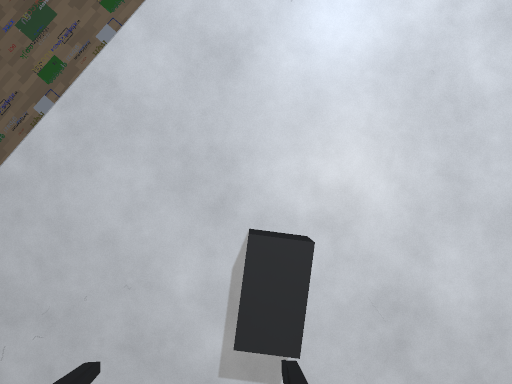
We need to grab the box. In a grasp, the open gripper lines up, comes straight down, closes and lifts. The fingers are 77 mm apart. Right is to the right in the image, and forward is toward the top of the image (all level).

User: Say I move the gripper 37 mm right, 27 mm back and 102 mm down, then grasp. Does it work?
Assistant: Yes

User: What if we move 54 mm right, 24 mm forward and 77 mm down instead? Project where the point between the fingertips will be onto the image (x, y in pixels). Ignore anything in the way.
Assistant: (297, 269)
